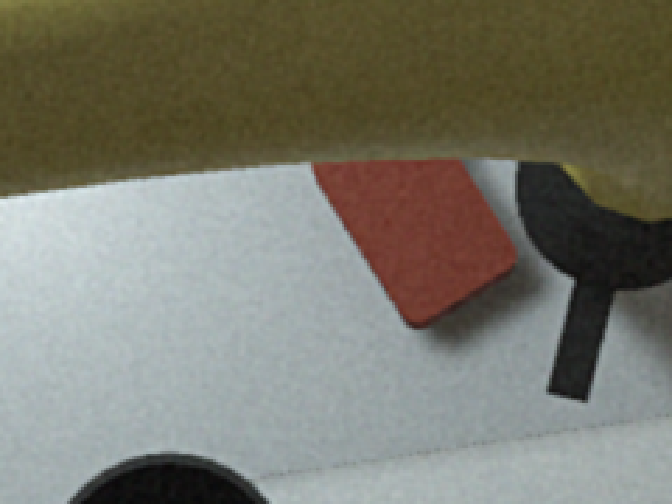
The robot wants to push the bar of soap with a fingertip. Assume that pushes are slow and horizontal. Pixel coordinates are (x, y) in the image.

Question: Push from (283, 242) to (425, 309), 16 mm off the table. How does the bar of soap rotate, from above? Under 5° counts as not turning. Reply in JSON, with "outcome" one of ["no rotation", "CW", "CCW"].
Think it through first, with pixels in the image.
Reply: In the image, it goes mostly right.
The center of mass is at (414, 214).
The push's line passes below the center of mass.
Pushing right, below the center of mass, turns it counterclockwise.
Answer: {"outcome": "CCW"}
